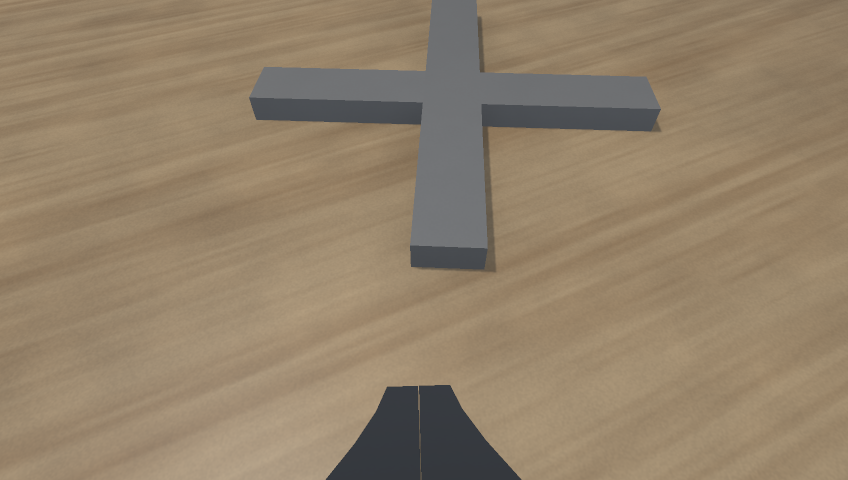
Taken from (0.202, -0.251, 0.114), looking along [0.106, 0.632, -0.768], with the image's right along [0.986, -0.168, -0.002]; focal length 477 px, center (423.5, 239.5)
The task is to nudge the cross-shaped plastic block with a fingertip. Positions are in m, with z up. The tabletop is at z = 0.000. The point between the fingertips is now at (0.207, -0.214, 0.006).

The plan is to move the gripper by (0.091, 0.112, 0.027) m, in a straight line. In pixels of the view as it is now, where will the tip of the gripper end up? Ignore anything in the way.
(621, 29)

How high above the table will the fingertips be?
0.033 m

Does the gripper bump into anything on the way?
No
